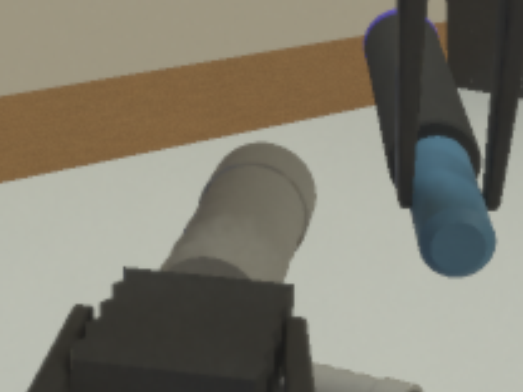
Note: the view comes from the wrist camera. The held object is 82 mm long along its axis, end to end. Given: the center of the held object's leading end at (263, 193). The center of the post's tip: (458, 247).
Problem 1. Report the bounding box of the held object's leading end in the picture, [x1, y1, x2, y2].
[211, 141, 316, 243]

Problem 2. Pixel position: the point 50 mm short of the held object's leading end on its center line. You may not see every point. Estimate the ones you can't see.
(211, 302)

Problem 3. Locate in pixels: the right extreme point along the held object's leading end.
(315, 188)

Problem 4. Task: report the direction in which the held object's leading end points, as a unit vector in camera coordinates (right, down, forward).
[0.17, -0.21, 0.96]

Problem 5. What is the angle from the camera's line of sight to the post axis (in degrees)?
27.0°

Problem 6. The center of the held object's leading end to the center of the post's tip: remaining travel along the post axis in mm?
1.6 mm

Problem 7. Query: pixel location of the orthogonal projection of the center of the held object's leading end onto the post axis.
(459, 252)

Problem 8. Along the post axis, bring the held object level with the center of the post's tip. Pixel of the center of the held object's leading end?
(263, 189)

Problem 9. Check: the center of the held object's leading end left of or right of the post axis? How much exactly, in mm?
Left, 32.5 mm

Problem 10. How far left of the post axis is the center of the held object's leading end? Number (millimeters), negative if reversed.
32.5

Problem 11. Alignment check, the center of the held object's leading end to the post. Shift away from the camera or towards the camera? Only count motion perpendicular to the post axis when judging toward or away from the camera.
Away

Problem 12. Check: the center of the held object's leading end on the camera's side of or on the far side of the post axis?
Camera's side

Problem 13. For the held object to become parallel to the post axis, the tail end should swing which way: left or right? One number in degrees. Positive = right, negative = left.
7.0

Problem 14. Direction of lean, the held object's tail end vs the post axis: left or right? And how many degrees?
Left, 7.0°

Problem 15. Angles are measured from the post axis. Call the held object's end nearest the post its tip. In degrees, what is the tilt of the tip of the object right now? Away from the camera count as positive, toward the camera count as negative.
+7.0°

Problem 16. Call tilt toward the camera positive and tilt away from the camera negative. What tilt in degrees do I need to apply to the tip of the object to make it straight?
+7.0°
